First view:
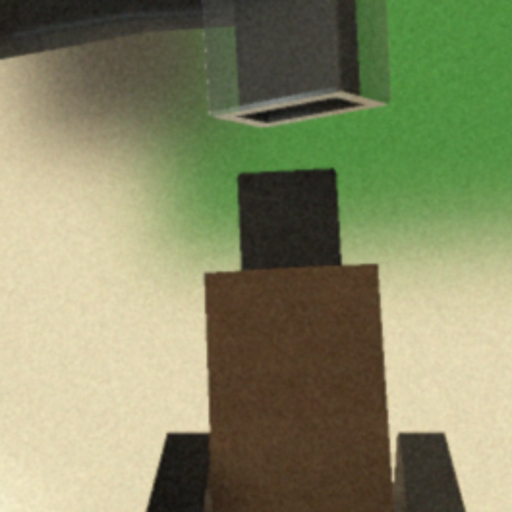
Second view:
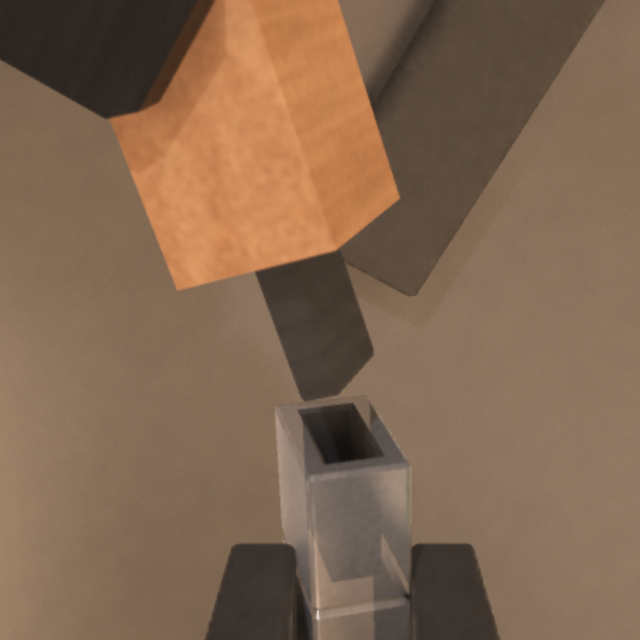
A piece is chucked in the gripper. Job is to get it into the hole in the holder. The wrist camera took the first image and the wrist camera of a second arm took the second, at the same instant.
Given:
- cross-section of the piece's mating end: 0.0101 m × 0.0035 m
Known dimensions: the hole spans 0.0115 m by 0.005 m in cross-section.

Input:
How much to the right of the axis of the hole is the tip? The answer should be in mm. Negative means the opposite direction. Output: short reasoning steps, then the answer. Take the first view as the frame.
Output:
Tip at (287, 177), hole at (299, 110)
Gap along the axis ≈ 6.5 mm
Pushed straight in, it lands at (283, 113)
Its miss has a component of 16.5 px to the left
Scale that way ≈ 9.81 px/mm
Offset = 16.5 / 9.81 = 1.7 mm
Final answer: -1.7
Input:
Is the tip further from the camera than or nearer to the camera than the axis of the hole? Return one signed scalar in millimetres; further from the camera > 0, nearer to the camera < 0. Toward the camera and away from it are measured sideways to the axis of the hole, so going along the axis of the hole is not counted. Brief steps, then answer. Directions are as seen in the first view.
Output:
The first view: tip at (287, 177), hole at (299, 110)
The second view: tip at (340, 377), hole at (339, 432)
Let g be the gap along the axis, d the offset away from the first view's camera, and s the offset to the right in the first view
s ≈ -1.7 mm
In the first view it looks 6.5 mm out along the axis: 0.98 g + 0.19 d = 6.5
In the second view it looks 0.3 mm across the axis (right is positive): 0.93 d + 0.37 s = 0.3
Solving: g = 6.4 mm, d = 1.0 mm
Final answer: 1.0
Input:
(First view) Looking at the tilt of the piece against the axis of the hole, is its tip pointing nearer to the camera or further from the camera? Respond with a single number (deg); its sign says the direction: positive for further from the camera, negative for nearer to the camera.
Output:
18
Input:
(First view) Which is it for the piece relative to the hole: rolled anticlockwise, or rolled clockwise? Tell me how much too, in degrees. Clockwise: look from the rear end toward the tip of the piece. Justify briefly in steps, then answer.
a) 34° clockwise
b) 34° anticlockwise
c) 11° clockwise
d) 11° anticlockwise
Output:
Across its tip, its midline runs from (240, 180) to (333, 175)
Matched to the hole, that would run from (249, 191) to (325, 163)
So it's rolled about 34° clockwise
Final answer: a
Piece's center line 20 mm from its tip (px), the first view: (296, 362)
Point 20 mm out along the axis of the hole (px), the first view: (310, 308)
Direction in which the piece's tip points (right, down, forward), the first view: [-0.05, -0.98, 0.21]
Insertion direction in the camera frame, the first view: [-0.05, -0.99, -0.10]
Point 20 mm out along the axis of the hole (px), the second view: (332, 227)
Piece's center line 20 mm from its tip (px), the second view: (265, 165)
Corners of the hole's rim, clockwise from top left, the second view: (301, 410), (350, 404), (379, 455), (327, 462)
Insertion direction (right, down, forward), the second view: [0.01, 0.89, 0.45]
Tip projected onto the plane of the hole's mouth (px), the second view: (342, 440)
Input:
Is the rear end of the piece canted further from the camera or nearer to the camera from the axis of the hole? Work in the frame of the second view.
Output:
Further
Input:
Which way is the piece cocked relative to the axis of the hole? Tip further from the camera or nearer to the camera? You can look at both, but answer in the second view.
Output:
Nearer
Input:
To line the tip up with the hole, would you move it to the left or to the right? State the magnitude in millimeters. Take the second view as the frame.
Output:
Left, 0.3 mm
